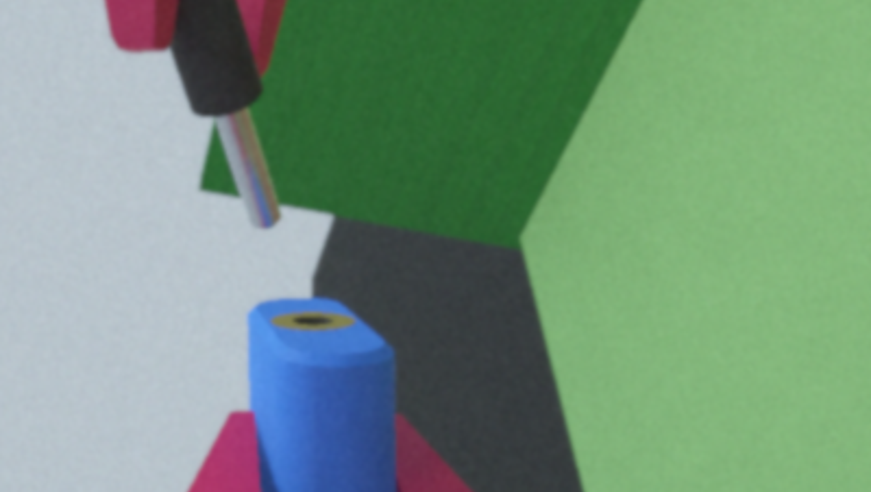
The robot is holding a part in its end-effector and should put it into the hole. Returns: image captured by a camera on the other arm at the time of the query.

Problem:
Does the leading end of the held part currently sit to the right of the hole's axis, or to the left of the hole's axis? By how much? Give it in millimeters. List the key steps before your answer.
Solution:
Tip at [267, 222], hole at [312, 321]
Gap along the axis ≈ 11.6 mm
Pushed straight in, it lands at [268, 317]
Its miss has a component of 44.0 px to the left
Scale that way ≈ 8.34 px/mm
Offset = 44.0 / 8.34 = 5.3 mm
Answer: Left, 5.3 mm
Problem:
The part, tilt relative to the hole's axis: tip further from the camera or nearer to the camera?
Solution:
Further
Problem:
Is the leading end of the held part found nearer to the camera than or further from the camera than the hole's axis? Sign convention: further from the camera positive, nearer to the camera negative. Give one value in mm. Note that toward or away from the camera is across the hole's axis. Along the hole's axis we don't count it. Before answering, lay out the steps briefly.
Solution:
Tip at [267, 222], hole at [312, 321]
Gap along the axis ≈ 11.6 mm
Pushed straight in, it lands at [268, 317]
Its miss has a component of 4.1 px further from the camera
Scale that way ≈ 1.82 px/mm
Offset = 4.1 / 1.82 = 2.3 mm
Answer: +2.3
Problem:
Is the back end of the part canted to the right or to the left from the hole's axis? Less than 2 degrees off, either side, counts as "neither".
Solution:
Left
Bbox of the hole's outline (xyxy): [292, 316, 333, 325]
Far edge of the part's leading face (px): [265, 215]
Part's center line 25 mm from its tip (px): [208, 42]
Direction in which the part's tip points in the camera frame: [0.28, 0.83, 0.48]
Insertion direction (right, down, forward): [0.02, 1.00, 0.03]
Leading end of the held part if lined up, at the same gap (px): [311, 224]
